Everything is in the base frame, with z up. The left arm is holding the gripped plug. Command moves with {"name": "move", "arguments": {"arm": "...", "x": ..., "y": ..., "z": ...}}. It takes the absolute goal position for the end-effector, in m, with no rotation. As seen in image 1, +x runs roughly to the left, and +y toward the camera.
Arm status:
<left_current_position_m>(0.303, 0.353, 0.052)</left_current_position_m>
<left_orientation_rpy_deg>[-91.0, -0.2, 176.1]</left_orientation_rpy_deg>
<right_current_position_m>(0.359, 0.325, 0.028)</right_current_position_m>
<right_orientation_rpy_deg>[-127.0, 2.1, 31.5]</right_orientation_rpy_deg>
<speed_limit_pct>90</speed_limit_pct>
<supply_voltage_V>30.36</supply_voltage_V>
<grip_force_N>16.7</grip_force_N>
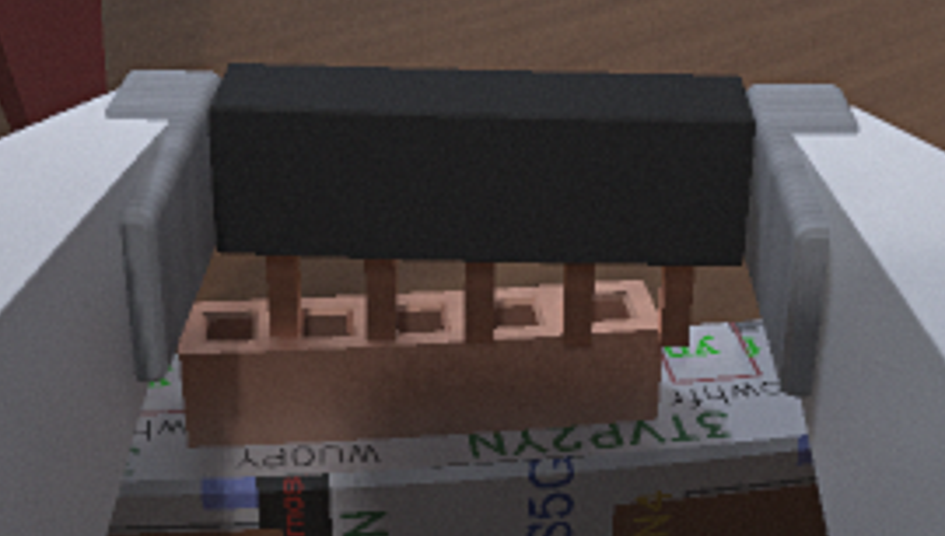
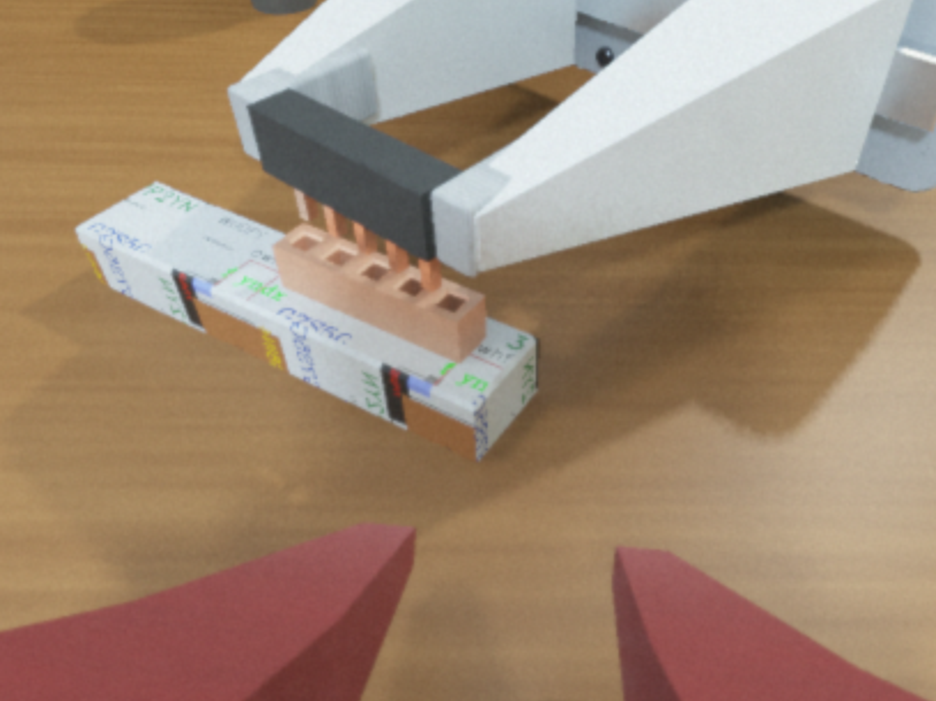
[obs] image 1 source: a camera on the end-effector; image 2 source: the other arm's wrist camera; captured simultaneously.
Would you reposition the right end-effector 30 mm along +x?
{"name": "move", "arguments": {"arm": "right", "x": 0.389, "y": 0.325, "z": 0.028}}
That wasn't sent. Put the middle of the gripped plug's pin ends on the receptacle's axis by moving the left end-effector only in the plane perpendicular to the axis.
{"name": "move", "arguments": {"arm": "left", "x": 0.308, "y": 0.350, "z": 0.052}}
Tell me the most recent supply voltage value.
30.36 V
